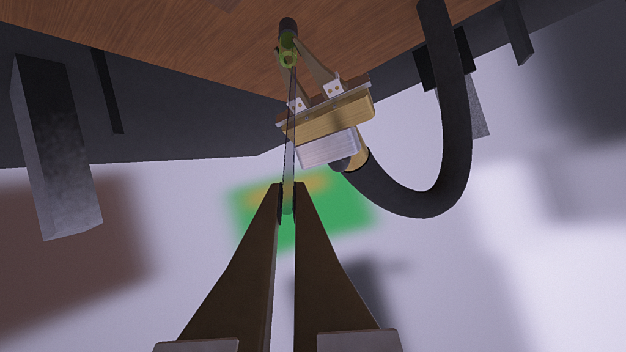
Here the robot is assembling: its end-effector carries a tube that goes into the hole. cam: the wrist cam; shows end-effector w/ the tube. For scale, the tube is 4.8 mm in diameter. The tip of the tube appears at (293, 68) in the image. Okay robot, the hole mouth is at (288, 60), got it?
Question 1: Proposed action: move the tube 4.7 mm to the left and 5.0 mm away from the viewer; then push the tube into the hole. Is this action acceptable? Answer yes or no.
No. That move goes the wrong way. Swing the tube's tail end 17.7 degrees away from the viewer, pivoting on its tip. Shift the tube 4.7 mm to the left and 5.0 mm toward the viewer. Then push it straight in.
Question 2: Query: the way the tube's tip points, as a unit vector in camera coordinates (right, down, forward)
[-0.04, -0.68, 0.73]
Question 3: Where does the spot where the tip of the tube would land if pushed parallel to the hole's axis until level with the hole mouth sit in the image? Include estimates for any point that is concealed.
(293, 65)
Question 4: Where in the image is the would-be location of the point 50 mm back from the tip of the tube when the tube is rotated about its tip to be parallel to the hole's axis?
(294, 108)
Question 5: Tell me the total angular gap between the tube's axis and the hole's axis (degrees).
17.8 degrees
